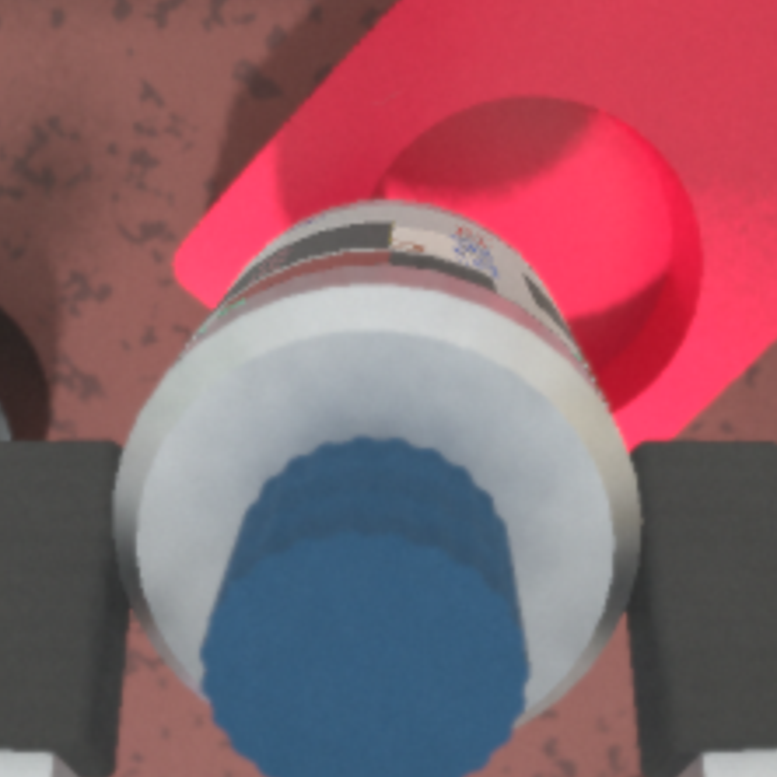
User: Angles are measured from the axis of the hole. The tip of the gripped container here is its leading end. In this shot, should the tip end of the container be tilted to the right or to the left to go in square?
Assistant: It should be tilted to the left.
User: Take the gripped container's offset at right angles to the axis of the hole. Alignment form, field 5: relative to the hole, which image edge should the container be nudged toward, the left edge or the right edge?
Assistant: Right edge
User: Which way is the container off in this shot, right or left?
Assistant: It's off to the left.
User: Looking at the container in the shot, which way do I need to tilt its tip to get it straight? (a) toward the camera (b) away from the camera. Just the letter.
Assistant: a
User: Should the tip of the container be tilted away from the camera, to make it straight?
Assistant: No
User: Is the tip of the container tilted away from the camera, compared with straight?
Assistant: Yes
